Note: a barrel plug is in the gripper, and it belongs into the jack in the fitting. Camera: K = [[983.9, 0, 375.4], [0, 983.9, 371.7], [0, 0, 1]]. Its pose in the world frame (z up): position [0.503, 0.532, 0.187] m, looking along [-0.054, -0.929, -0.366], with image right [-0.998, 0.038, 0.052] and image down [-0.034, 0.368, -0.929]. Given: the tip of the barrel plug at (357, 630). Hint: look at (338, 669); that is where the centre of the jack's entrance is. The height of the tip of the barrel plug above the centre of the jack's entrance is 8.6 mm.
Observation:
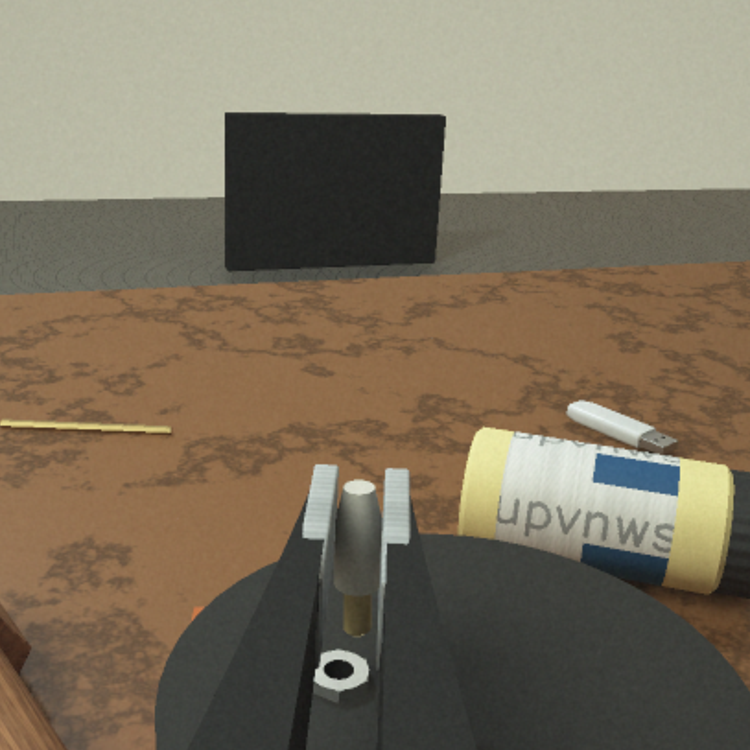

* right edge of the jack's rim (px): (354, 670)
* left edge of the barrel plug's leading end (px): (347, 630)
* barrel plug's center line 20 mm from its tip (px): (358, 542)
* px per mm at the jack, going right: 5.0
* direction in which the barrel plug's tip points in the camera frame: [-0.02, 0.94, 0.35]
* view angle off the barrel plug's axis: 55°
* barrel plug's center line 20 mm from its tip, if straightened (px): (361, 543)
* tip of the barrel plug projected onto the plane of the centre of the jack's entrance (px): (355, 666)
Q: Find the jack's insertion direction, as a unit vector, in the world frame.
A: [0.00, 0.00, -1.00]
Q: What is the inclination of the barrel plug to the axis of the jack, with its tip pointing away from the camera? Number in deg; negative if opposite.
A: -1
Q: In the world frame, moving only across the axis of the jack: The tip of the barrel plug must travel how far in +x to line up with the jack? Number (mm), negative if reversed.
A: 3.3
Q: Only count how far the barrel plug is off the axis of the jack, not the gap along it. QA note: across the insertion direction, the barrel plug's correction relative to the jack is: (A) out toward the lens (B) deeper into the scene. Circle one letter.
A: A
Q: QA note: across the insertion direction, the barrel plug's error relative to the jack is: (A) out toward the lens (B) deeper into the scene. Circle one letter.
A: B
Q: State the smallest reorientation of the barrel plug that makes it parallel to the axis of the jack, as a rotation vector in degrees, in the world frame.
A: [-1, -2, 0]
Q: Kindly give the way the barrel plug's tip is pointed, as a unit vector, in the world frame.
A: [-0.03, 0.02, -1.00]
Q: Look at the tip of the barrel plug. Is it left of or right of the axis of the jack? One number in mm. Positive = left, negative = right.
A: -3.2
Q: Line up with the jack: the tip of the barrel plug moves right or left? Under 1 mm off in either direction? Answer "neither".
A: left
